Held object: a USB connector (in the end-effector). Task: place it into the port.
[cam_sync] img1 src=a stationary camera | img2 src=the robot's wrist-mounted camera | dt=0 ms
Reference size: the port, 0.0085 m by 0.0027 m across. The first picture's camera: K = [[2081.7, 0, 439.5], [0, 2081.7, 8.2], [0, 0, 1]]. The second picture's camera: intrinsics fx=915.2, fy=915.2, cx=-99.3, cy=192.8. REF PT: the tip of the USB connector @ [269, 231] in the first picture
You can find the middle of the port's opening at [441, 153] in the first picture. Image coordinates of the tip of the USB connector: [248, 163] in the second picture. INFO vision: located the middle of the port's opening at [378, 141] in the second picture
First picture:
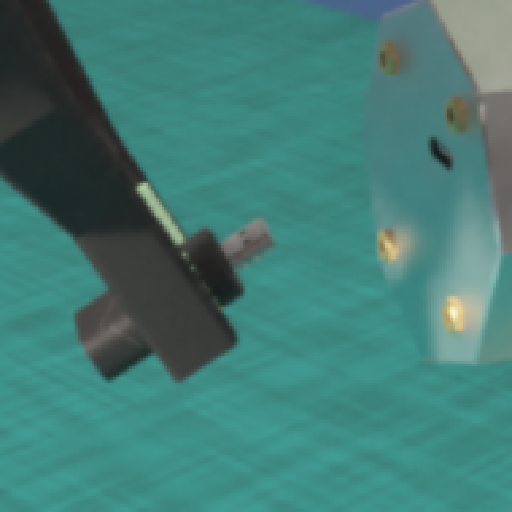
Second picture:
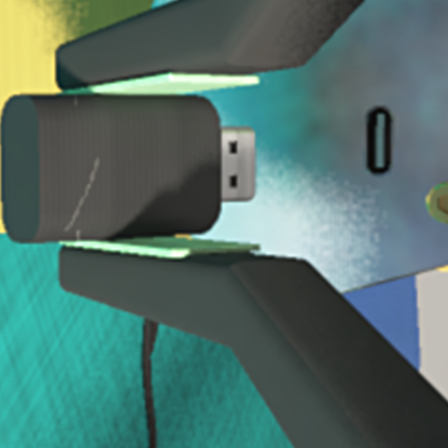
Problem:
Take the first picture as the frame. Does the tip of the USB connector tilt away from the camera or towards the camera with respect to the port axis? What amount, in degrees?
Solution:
towards, 17.4°
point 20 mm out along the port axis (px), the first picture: [305, 169]
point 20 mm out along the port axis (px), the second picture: [343, 163]
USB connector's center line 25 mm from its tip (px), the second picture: [52, 168]
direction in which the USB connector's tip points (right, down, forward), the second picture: [0.93, -0.03, 0.38]
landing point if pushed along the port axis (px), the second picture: [306, 137]

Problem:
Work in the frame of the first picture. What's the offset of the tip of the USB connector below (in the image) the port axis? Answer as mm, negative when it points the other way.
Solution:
7.8

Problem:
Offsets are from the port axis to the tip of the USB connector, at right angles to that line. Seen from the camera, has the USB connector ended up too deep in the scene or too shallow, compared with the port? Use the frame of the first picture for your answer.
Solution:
Too deep

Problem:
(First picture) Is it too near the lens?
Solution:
No
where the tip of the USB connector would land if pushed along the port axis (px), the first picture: [439, 209]
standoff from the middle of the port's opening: 25.1 mm
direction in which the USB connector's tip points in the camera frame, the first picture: [0.84, -0.54, 0.09]
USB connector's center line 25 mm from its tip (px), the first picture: [115, 331]

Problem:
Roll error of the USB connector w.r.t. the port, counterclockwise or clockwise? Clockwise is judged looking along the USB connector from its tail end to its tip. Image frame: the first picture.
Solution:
counterclockwise

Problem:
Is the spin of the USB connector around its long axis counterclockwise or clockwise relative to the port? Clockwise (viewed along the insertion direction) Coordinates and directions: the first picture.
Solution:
counterclockwise

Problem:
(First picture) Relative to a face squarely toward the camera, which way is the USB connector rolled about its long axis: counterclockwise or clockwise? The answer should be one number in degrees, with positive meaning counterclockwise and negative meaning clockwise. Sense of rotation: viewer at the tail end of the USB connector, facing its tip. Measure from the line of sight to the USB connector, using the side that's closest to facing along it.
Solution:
-20.6
